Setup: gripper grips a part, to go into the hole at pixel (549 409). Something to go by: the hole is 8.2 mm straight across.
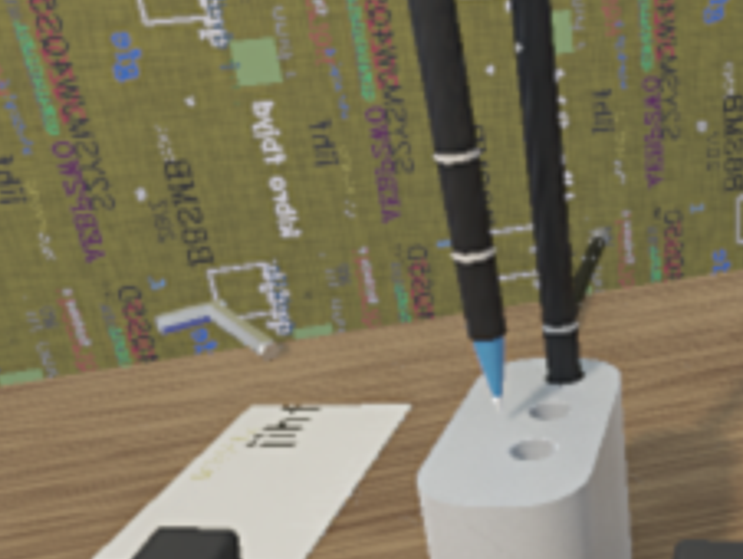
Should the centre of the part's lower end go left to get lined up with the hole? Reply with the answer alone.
No

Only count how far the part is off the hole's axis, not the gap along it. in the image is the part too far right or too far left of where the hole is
too far left

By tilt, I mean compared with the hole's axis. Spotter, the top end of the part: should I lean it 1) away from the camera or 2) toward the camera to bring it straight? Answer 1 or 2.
1

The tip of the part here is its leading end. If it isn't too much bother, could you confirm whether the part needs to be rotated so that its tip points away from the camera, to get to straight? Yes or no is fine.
No

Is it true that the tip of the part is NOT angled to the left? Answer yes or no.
yes

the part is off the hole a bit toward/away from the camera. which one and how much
toward, 3 mm

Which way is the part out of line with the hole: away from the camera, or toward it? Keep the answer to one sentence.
It is out of line toward the camera.

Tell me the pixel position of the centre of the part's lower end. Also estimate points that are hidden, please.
(501, 413)

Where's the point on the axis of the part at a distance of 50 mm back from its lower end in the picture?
(457, 152)

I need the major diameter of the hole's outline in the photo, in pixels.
42 px

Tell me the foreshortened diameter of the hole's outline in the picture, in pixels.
18 px

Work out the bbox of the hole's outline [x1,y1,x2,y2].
[528, 400, 570, 419]

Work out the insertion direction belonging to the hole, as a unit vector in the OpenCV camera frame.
[0.07, 0.90, 0.43]

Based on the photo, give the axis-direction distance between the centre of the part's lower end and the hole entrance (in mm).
2 mm

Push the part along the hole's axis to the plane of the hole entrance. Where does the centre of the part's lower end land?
(502, 422)

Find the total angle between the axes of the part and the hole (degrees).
4.6°
